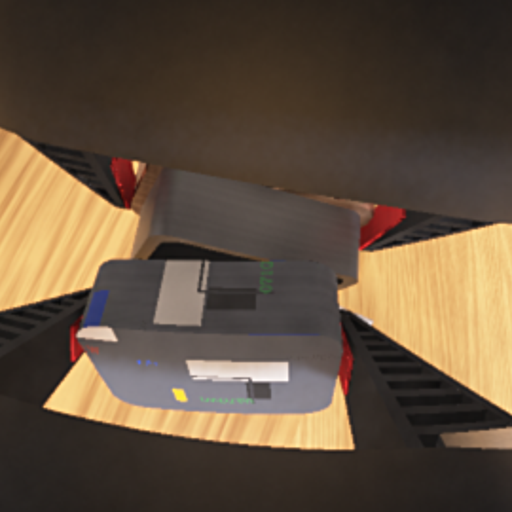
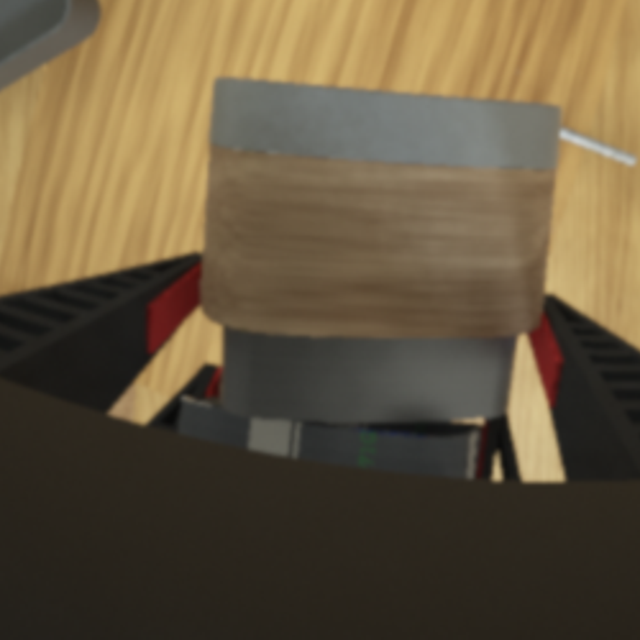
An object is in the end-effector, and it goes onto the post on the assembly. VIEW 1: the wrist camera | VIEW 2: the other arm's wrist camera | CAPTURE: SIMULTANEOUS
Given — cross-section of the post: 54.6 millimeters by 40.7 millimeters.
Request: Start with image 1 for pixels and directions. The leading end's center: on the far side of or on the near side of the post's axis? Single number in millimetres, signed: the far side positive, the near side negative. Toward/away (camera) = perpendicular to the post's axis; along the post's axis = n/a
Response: 1
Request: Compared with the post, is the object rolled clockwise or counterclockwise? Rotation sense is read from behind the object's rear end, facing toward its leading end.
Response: counterclockwise
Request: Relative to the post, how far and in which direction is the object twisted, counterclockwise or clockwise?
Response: It's twisted 26.8° counterclockwise.
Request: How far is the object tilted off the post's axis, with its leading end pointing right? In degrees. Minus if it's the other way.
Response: -2.0
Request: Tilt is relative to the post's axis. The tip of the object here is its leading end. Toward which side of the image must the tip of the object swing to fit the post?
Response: Right
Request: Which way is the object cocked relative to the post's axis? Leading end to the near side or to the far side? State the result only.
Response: far side
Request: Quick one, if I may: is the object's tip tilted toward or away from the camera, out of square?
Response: Away
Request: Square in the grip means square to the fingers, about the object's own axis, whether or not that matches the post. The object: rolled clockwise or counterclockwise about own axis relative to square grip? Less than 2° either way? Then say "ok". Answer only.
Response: counterclockwise
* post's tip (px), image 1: (237, 277)
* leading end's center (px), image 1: (219, 313)
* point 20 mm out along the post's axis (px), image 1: (227, 351)
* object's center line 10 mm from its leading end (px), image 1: (216, 346)
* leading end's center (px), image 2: (340, 417)
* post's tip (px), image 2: (358, 378)
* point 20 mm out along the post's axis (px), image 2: (352, 458)
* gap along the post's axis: 10 mm
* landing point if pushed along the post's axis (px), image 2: (343, 374)
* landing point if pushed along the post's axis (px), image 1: (225, 276)
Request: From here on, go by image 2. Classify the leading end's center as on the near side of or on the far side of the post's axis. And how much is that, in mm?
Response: 1 mm to the far side
